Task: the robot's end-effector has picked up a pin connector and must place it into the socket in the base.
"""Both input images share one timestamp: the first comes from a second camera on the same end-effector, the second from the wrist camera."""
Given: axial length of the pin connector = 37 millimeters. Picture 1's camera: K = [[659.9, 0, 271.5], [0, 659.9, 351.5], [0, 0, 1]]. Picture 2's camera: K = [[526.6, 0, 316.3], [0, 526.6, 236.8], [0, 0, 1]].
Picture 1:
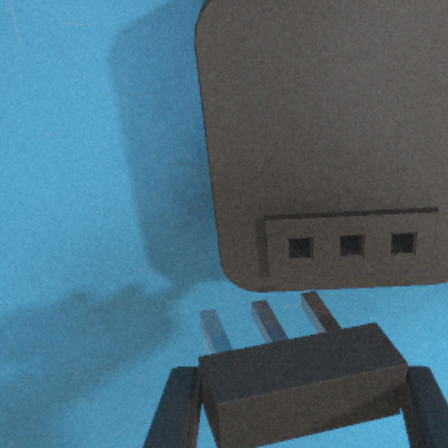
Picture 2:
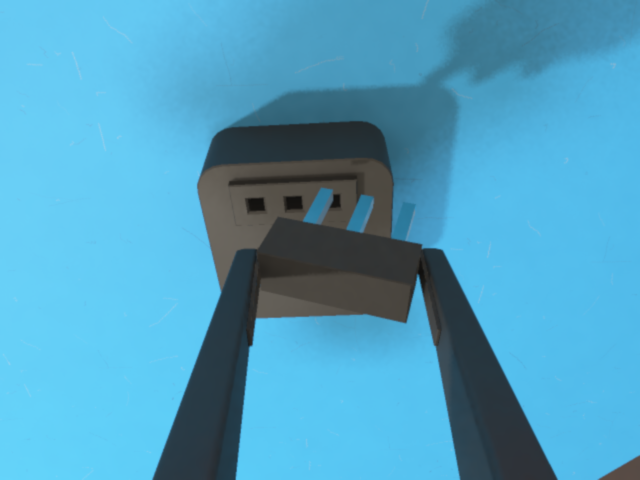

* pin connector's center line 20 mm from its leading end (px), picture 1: x=286, y=358
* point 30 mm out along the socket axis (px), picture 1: x=364, y=323
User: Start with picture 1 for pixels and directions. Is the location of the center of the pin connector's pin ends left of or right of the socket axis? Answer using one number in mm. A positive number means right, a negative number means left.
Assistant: -22.2
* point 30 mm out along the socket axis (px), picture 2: x=290, y=268
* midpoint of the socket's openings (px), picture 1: x=350, y=247
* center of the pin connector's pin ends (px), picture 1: x=258, y=307
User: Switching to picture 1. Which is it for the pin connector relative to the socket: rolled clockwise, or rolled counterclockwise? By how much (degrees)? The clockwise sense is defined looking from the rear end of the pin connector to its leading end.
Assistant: 3° clockwise
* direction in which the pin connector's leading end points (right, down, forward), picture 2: [0.30, -0.61, 0.73]
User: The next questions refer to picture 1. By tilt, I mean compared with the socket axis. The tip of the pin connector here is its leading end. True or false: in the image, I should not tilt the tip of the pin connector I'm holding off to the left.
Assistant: True
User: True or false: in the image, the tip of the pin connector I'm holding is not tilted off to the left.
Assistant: False
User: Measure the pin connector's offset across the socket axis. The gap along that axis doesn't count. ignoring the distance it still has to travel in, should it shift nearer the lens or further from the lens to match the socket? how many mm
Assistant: nearer the lens, 7.1 mm
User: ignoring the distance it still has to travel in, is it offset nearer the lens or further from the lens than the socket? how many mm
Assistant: further from the lens, 7.1 mm
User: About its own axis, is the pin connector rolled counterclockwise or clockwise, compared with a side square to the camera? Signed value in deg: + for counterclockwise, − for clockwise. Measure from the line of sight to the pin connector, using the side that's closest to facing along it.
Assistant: -23
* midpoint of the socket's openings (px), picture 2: x=294, y=204
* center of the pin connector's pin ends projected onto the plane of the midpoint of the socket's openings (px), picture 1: x=259, y=280
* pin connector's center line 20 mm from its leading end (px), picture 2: x=349, y=244
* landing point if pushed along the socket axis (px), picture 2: x=364, y=179
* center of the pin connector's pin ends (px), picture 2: x=367, y=200
